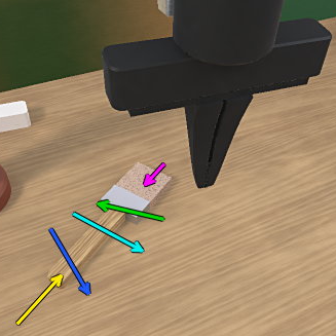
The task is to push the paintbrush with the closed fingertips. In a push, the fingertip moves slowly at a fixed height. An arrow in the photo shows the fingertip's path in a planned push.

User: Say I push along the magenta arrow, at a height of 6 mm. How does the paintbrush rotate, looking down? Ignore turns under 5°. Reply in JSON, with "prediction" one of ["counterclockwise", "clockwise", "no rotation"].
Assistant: {"prediction": "no rotation"}
